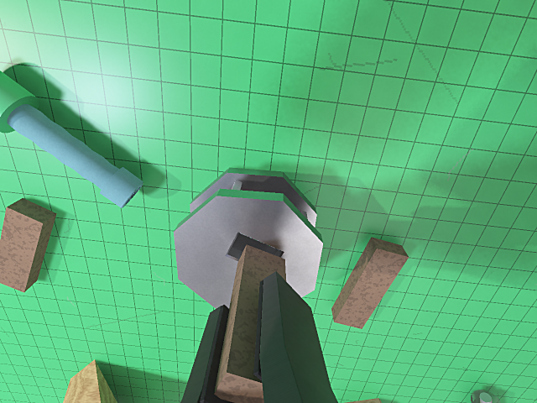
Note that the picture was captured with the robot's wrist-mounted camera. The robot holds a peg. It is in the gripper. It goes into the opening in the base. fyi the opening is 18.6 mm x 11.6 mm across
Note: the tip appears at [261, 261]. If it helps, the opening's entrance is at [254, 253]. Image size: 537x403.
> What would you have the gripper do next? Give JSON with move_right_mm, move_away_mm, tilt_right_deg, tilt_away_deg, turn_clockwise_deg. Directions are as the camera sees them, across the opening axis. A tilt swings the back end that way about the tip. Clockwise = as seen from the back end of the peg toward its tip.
{"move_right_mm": -3.0, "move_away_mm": -2.1, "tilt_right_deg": -1, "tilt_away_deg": 3, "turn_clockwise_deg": 3}
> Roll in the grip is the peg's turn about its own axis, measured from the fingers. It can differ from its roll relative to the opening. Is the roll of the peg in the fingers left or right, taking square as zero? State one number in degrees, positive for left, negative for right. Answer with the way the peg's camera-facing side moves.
+28
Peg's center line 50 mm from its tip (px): [252, 387]
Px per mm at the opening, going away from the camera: 2.0
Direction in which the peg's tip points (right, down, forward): [0.02, -0.41, 0.91]
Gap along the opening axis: 1.2 mm
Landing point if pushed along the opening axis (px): [261, 259]
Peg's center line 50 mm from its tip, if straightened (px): [248, 393]
